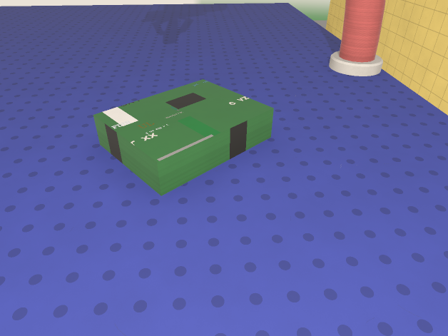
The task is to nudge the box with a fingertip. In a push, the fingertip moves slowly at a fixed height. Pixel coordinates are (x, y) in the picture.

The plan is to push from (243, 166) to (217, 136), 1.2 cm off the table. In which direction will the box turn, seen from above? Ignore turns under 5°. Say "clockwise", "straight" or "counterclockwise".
counterclockwise
